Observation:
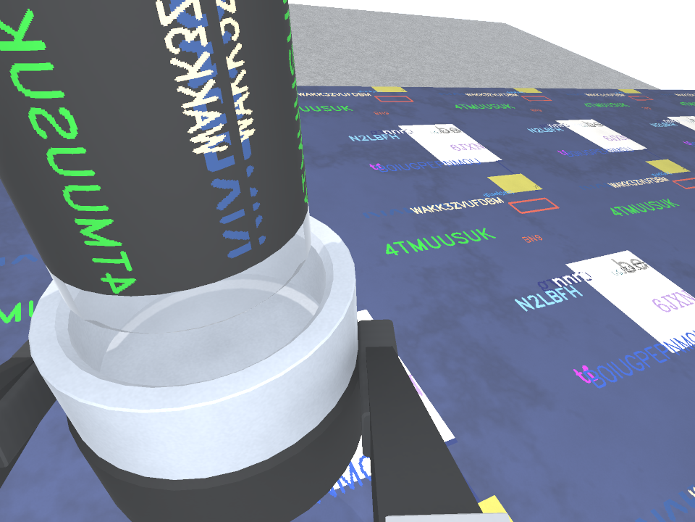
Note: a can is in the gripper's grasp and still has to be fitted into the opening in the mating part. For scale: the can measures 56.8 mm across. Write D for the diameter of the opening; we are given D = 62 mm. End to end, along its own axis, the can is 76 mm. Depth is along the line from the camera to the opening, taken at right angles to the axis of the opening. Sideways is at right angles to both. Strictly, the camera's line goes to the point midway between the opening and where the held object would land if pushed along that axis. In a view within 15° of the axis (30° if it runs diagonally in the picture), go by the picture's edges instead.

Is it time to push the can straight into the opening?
Yes. It's lined up and straight, so guide it straight in.
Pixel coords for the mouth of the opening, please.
(200, 279)
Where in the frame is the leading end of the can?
(193, 253)
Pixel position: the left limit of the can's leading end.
(73, 284)
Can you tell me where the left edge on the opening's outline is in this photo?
(64, 316)
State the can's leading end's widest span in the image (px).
234 px
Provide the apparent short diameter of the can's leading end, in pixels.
126 px
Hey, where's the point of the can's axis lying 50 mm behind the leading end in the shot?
(127, 23)
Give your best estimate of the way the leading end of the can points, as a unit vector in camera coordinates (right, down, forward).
[0.04, 0.80, 0.60]
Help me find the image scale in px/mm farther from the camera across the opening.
2.4
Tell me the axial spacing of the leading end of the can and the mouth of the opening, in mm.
8.0 mm
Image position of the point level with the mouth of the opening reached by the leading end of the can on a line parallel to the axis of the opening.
(200, 279)
